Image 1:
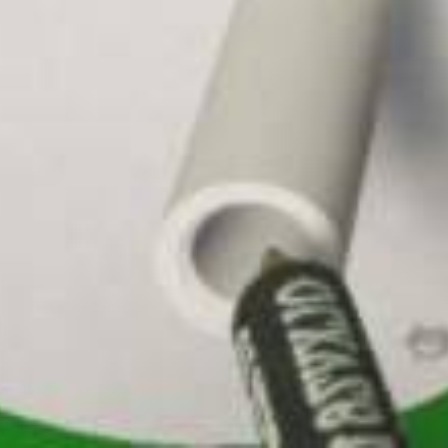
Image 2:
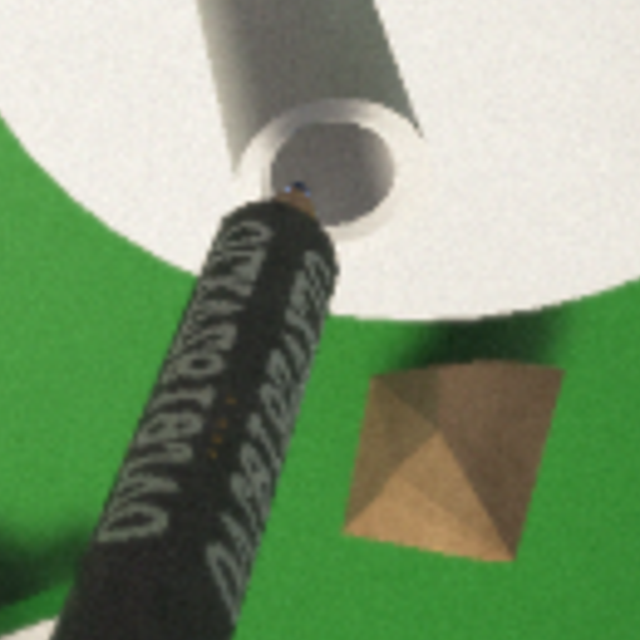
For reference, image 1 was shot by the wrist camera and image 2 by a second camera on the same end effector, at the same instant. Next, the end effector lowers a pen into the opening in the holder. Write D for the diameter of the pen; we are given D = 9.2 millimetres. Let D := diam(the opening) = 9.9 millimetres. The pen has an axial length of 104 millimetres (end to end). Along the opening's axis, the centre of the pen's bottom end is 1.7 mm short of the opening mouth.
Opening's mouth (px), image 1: x=249, y=263
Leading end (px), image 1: x=271, y=253
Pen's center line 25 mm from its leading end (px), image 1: x=324, y=414
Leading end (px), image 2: x=300, y=187
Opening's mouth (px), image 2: x=334, y=181
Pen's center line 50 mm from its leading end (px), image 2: x=155, y=599
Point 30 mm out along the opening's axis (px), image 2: x=420, y=478
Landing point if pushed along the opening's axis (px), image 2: x=296, y=173
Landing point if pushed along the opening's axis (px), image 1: x=274, y=239
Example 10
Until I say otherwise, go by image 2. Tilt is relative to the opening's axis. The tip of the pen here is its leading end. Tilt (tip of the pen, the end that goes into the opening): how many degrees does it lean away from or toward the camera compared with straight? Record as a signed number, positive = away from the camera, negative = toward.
15°
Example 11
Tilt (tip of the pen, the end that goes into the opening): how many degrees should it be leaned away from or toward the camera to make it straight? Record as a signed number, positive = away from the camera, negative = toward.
-15°
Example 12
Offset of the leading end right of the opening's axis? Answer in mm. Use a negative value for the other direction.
-2.7
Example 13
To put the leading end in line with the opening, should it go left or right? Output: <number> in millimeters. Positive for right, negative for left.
2.7
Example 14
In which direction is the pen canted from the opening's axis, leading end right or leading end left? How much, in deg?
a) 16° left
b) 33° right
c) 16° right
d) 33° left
c
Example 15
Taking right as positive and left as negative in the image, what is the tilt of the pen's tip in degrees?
16°
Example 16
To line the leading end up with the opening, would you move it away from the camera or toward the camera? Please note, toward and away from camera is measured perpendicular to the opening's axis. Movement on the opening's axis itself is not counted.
Away
